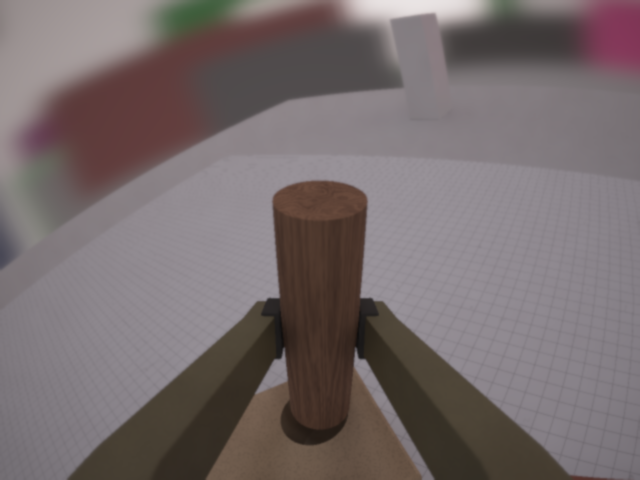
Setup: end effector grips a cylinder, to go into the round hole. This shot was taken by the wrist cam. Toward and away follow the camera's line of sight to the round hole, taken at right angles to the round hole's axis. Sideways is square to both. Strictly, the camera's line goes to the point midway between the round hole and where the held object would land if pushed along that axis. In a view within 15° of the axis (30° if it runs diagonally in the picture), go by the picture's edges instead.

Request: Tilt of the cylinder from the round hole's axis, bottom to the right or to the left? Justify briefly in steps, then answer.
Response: Bottom at [319, 404]
50 mm back along its center line: [319, 326]
If it were straight, that would be at [284, 330]
The difference has a component of 33.0 px to the right
At about 2.84 px/mm, that's 33.0 / 2.84 = 11.6 mm
Its upper end leans asin(11.6 / 50) = 13° that way, so its bottom points to the left
Final answer: left
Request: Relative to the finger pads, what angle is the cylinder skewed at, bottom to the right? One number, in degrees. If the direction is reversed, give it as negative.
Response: 0
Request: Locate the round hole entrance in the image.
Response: [313, 414]
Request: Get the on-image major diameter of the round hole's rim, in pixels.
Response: 70
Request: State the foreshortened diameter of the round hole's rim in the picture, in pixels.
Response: 56
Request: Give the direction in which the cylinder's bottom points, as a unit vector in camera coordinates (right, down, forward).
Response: [0.00, 0.86, 0.52]
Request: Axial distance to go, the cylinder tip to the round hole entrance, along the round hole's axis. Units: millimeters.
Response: 5.0 mm
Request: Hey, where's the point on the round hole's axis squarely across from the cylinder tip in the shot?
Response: [310, 409]
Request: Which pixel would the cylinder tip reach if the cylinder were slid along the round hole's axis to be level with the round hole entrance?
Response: [322, 410]
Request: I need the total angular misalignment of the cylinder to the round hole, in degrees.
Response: 14
